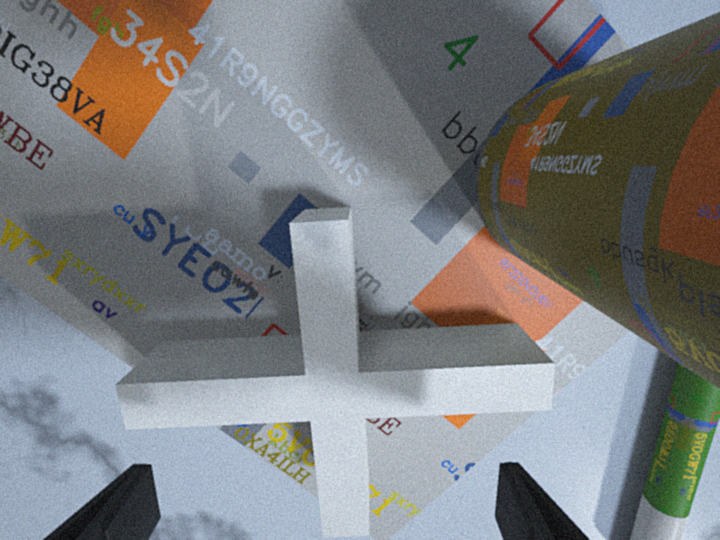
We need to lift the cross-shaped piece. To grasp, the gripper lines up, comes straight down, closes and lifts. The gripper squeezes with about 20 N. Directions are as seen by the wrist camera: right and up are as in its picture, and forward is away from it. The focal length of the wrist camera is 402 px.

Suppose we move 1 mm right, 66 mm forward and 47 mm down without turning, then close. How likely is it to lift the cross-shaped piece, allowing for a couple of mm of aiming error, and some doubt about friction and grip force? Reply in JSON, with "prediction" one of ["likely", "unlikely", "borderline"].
{"prediction": "borderline"}

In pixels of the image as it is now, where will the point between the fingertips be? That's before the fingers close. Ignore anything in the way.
[341, 515]

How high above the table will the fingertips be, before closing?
17 mm
